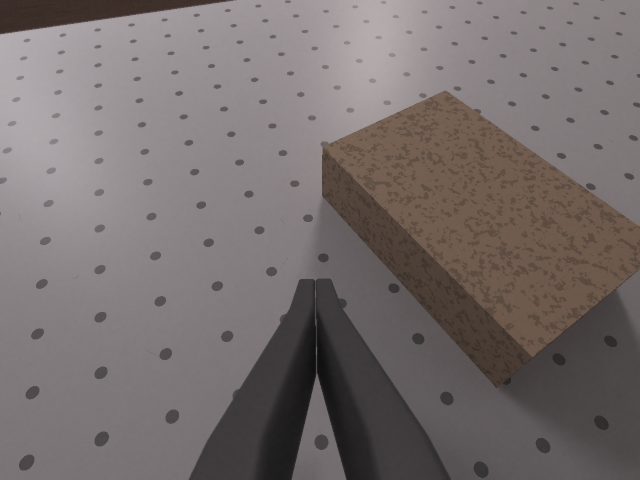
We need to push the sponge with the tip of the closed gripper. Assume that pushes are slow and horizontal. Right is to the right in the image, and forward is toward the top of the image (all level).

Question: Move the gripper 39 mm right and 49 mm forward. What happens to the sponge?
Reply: It slides, and turns clockwise by about 15° (seen from above).
